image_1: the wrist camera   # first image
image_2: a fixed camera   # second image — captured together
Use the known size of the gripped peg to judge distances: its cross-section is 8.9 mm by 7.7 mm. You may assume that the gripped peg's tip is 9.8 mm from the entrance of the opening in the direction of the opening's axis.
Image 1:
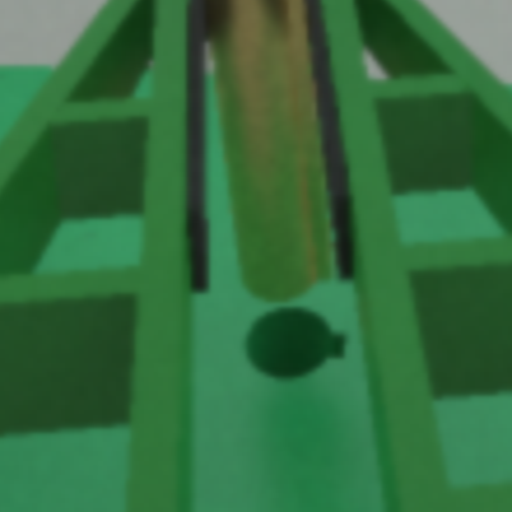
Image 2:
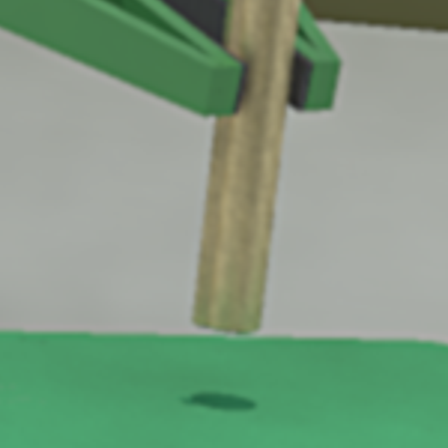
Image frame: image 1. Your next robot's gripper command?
It's lined up and straight, so push it straight in.
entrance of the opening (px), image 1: [288, 341]
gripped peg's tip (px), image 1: [280, 273]
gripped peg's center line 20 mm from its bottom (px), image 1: [261, 115]
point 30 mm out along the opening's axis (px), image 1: [261, 111]
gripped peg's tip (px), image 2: [230, 327]
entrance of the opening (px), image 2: [223, 401]
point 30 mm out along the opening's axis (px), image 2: [249, 173]
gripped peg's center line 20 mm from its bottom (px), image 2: [248, 174]
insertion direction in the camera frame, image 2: [-0.09, 0.97, 0.22]
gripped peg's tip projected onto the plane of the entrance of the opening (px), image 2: [222, 401]
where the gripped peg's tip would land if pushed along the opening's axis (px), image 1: [288, 344]
